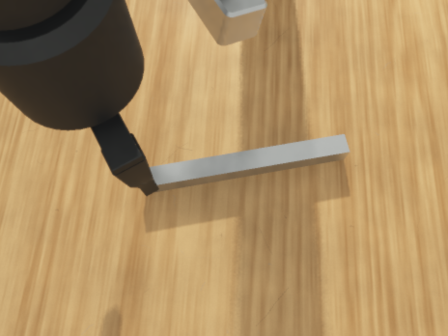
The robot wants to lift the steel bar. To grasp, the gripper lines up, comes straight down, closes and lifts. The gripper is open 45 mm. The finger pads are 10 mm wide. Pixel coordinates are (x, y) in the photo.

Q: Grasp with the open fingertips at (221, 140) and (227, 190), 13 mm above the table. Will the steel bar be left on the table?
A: No.
